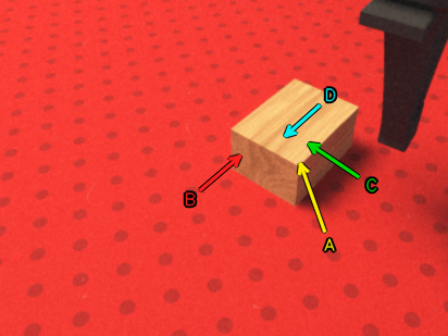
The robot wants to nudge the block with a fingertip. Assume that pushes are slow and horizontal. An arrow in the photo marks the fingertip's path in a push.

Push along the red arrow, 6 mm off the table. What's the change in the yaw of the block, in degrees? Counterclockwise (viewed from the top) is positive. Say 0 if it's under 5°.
-20
